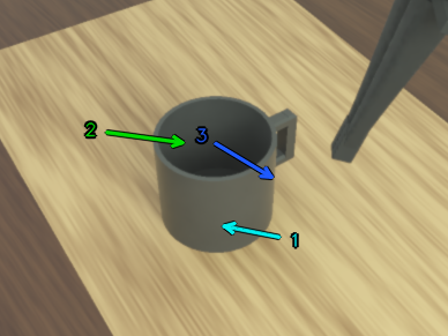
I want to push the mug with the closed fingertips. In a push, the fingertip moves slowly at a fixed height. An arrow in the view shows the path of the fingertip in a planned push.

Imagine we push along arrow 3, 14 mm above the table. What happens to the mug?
It slides, and turns clockwise by about 25° (seen from above).
